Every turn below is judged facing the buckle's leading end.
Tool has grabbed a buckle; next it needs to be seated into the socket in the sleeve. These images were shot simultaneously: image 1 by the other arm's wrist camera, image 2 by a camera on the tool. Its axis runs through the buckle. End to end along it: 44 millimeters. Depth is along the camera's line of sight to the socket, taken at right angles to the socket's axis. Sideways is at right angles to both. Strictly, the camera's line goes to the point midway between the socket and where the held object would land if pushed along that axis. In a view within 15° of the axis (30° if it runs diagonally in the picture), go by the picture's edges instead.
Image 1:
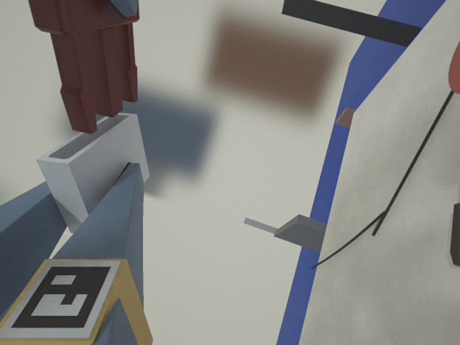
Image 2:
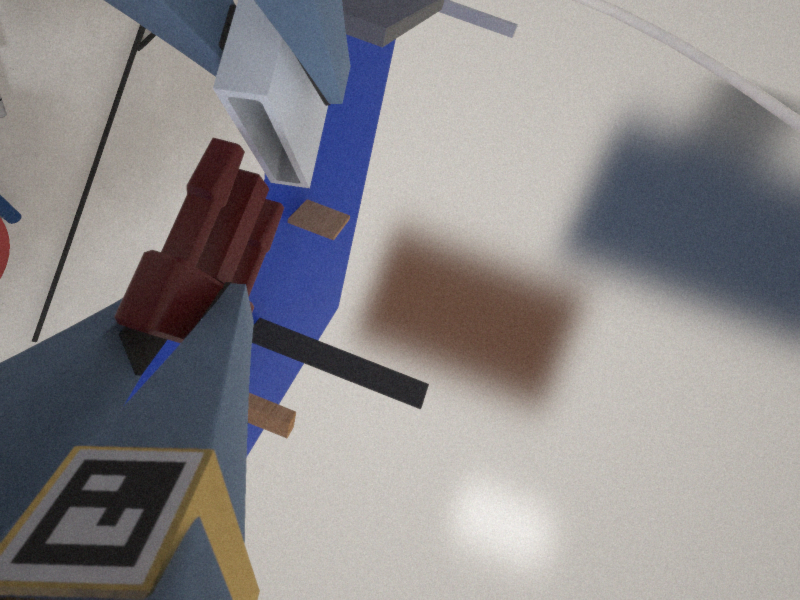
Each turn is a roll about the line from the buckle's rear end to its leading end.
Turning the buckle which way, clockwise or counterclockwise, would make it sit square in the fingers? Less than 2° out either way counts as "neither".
Counterclockwise
